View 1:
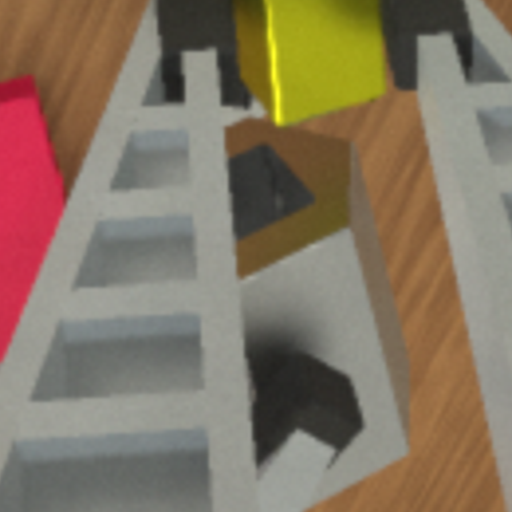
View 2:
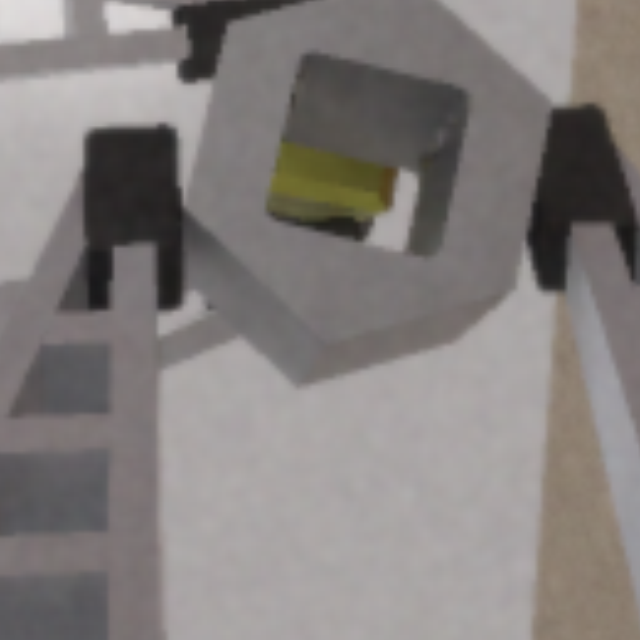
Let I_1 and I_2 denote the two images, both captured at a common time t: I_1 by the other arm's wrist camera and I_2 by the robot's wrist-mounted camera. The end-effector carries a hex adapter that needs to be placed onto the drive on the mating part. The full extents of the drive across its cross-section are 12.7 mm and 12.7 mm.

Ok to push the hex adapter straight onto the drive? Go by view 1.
Not yet. Swing the hex adapter's rear end 8° left, pivoting on its leading end. Twist it 3° counterclockwise, as seen from its rear end. Move the hex adapter 8.7 mm right and 3.0 mm farther from the camera. Then push it straight on.
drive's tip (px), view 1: (310, 91)
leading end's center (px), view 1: (237, 196)
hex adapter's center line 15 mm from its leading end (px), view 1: (269, 303)
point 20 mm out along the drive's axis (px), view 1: (323, 243)
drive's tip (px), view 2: (338, 134)
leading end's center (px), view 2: (332, 228)
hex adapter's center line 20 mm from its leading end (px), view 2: (354, 183)
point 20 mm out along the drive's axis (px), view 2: (364, 114)
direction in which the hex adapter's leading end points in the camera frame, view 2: [-0.01, 0.32, 0.95]
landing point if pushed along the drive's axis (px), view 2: (320, 232)
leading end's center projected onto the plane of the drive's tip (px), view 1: (228, 115)
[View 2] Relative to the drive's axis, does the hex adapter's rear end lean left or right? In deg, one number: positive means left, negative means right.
1
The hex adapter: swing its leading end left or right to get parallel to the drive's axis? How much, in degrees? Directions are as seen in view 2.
1° left
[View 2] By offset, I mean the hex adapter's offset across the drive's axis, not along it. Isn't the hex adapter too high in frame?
No
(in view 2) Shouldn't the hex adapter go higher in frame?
Yes
